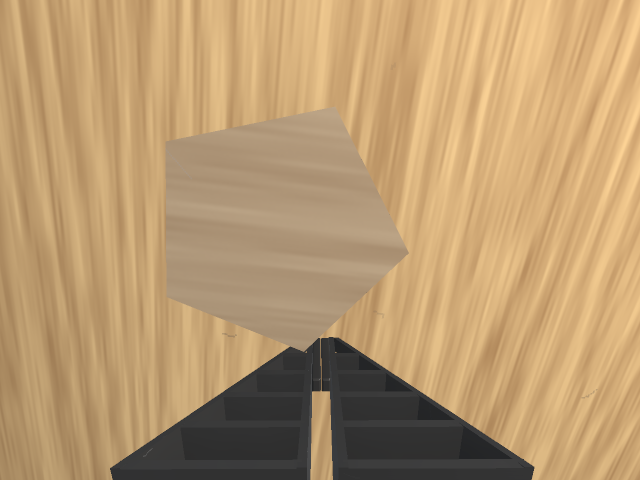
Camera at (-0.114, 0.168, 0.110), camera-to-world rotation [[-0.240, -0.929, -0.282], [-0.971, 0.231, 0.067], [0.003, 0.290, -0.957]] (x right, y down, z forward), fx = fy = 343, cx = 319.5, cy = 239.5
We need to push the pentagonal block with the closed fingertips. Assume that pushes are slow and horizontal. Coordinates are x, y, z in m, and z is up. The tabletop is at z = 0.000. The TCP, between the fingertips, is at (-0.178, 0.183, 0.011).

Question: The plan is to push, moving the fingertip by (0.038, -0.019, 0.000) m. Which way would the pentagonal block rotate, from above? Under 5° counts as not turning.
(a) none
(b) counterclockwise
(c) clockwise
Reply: b

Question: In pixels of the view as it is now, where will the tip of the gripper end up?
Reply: (352, 219)

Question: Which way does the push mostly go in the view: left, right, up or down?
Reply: up

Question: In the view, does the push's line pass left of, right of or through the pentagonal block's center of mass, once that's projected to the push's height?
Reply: Right of it
